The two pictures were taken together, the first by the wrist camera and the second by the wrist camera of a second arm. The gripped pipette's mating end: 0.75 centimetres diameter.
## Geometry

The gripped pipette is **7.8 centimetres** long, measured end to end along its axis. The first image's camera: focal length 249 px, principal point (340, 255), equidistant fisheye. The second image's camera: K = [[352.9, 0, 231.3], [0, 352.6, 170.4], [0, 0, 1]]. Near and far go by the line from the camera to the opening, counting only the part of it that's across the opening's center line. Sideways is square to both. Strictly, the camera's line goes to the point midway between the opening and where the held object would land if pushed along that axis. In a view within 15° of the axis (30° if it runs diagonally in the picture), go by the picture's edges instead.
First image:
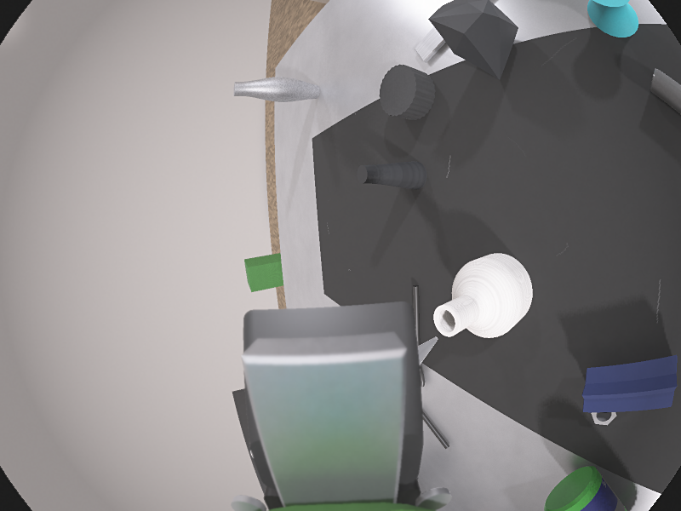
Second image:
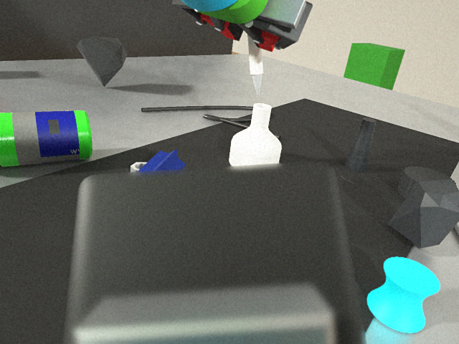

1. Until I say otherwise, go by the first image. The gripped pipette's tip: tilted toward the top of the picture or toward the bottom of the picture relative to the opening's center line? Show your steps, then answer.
Tip at (436, 338)
10 mm back along its center line: (419, 353)
If it were straight, that would be at (418, 347)
The difference has a component of 5.3 px toward the bottom of the picture
At about 2.6 px/mm, that's 5.3 / 2.6 = 2.0 mm
Its back end leans asin(2.0 / 10) = 12° that way, so its tip points toward the top of the picture
Answer: up
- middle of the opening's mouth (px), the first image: (445, 321)
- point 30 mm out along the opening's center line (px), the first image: (389, 348)
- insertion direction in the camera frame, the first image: [0.88, -0.17, 0.44]
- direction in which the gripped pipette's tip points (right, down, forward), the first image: [0.81, -0.39, 0.43]
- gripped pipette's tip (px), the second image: (258, 95)
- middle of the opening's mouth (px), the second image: (262, 105)
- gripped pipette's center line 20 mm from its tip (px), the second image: (256, 68)
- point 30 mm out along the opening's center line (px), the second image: (269, 66)
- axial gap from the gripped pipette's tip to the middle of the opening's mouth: 7.6 mm
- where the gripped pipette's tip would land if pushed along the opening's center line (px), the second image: (256, 104)
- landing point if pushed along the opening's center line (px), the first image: (448, 331)
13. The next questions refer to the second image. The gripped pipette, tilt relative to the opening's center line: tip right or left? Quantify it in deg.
right, 13°
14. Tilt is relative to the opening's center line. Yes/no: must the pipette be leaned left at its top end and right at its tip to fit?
no
